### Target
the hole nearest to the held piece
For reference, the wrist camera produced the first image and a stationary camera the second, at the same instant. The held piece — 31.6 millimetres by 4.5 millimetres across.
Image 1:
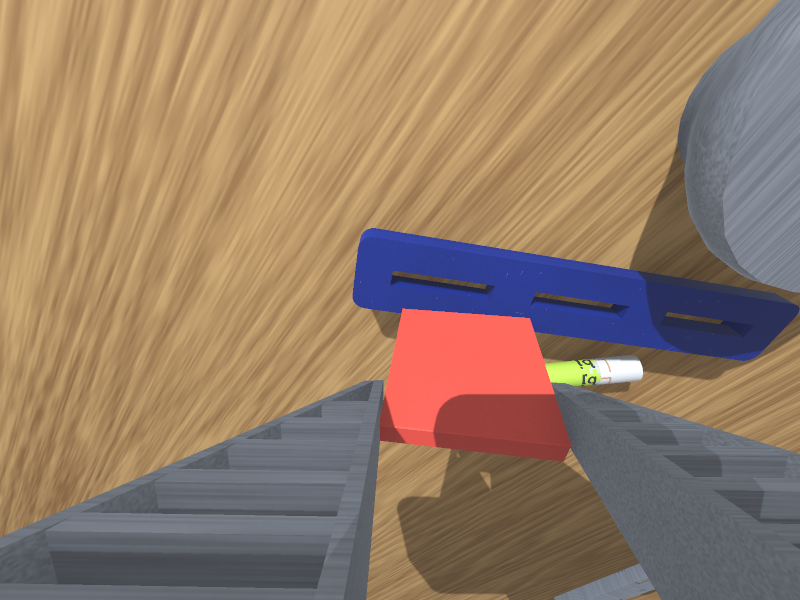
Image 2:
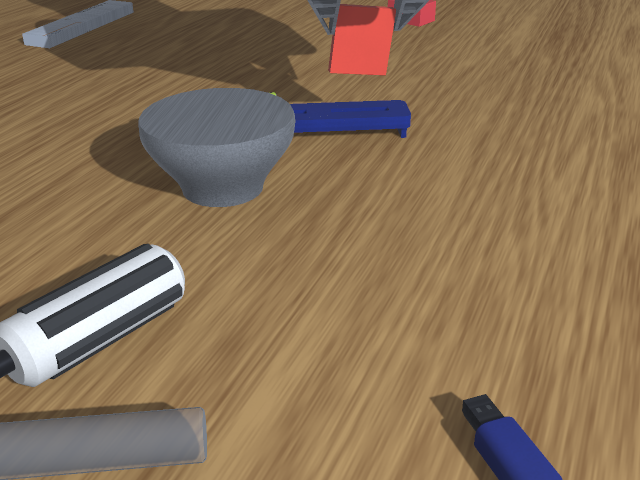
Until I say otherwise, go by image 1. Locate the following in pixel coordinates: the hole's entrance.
(442,285)
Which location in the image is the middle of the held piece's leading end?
(464,319)
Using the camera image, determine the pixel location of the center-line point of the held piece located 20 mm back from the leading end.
(467,376)
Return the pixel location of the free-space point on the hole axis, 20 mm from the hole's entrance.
(451,323)
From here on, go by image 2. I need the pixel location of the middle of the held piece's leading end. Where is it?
(357,73)
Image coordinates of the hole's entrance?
(359,109)
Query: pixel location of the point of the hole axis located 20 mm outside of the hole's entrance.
(360,74)
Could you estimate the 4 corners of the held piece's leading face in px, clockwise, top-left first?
(328,70), (383,73), (385,75), (330,73)
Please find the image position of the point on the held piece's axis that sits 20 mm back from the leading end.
(362,36)
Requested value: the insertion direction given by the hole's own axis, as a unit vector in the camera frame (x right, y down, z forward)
[0.01, 0.86, 0.52]
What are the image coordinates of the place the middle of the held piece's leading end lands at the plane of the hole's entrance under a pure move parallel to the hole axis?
(356,111)
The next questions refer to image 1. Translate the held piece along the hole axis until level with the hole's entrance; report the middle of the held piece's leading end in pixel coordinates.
(452,277)
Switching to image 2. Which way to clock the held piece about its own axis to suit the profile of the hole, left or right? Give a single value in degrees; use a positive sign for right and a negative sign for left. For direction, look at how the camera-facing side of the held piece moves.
-9
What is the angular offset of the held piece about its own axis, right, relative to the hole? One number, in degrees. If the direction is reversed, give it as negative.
9
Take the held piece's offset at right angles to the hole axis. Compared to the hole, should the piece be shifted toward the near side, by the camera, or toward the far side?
Toward the far side, 3.5 mm.
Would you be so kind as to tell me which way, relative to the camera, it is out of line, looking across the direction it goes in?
Toward the camera
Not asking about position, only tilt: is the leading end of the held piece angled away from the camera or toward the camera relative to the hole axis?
toward
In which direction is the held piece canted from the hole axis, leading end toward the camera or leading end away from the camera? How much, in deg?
3° toward
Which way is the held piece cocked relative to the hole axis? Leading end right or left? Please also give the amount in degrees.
7° left
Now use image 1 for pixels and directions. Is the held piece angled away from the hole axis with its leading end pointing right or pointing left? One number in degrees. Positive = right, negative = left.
7
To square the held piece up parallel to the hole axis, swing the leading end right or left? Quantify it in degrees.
7° left
